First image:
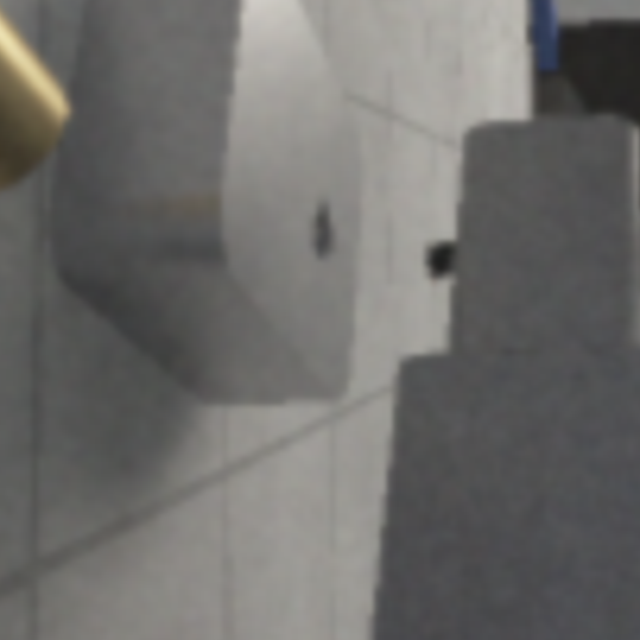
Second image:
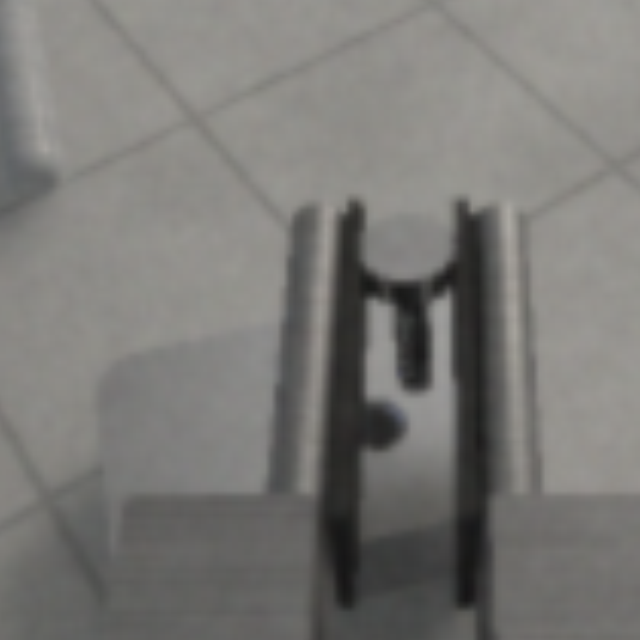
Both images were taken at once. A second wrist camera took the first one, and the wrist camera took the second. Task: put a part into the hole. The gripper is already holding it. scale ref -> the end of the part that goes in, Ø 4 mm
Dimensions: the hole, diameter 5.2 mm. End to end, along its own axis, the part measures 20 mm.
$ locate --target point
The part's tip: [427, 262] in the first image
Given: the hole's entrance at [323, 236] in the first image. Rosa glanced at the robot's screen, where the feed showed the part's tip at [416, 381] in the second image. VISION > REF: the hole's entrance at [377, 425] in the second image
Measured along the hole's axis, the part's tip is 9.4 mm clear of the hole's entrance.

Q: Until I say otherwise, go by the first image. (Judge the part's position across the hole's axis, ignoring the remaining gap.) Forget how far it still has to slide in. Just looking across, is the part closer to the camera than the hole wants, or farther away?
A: farther away
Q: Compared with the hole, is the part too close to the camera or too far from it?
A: Too far
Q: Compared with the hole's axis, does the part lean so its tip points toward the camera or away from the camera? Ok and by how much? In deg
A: Hard to tell from this view: somewhere between 16 degrees toward and 19 degrees away. I'd look again from closer, or from another side.
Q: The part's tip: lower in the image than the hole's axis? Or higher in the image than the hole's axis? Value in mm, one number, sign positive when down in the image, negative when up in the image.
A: +2.9
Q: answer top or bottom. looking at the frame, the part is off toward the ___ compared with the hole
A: bottom
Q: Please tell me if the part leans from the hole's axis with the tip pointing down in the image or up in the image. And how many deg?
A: Unclear from this view: probably between 0 degrees and 36 degrees down. A closer look or another angle would help.
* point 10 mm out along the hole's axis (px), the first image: [427, 231]
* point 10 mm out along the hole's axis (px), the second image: [374, 375]
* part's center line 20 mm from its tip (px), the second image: [407, 246]
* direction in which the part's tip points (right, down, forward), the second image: [0.04, 0.79, 0.62]
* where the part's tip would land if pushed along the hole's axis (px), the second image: [417, 428]
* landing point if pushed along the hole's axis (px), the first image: [332, 266]
